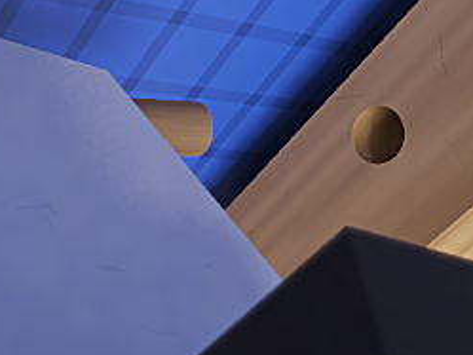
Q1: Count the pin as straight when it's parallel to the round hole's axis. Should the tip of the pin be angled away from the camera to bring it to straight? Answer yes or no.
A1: yes
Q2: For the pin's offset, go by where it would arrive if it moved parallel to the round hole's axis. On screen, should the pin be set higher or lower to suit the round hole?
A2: higher
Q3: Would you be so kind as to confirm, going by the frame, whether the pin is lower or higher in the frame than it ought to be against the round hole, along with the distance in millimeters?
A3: Lower, 2.3 mm
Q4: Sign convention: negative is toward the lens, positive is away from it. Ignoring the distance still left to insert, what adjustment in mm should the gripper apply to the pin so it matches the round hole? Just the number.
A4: 2.7
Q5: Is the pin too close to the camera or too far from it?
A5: Too close
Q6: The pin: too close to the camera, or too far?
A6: Too close
